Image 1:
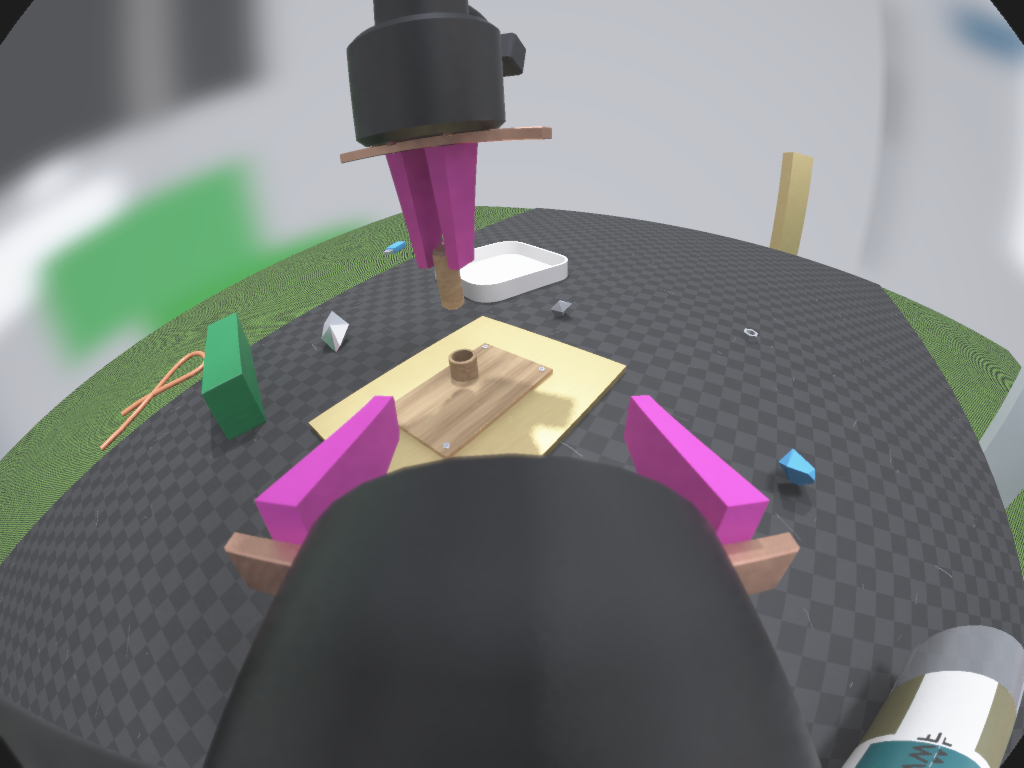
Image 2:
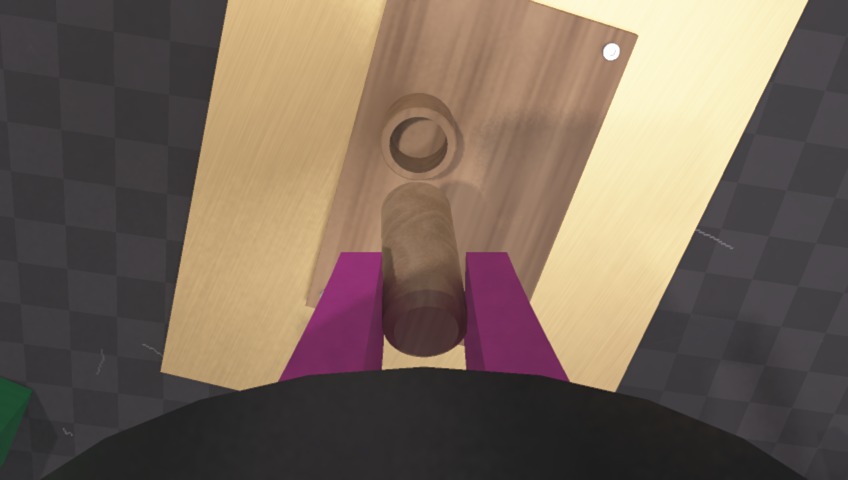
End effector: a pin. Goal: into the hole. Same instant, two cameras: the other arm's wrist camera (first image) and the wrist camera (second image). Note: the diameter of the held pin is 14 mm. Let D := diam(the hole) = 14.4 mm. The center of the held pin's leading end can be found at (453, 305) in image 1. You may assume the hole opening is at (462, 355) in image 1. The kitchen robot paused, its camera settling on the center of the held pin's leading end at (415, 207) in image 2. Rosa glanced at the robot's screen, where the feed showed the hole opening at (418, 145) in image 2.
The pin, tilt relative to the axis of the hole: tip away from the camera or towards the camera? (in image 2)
Towards
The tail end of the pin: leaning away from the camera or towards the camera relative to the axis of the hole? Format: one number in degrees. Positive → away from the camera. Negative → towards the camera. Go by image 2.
7.8
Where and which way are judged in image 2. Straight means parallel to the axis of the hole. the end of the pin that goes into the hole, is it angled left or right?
left
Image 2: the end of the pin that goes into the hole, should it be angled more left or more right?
right
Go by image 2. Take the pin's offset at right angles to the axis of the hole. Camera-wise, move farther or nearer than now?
Nearer
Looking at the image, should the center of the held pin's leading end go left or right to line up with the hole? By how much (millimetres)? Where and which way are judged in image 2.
Right, 0.3 mm
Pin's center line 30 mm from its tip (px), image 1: (446, 261)
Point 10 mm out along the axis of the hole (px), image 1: (460, 342)
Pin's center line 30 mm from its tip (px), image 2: (423, 298)
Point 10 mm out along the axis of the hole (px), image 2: (418, 158)
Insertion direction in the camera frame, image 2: [0.00, -0.42, 0.91]
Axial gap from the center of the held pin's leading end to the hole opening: 37.4 mm
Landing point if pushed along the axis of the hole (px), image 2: (417, 149)
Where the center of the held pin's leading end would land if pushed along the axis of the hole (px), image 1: (461, 356)
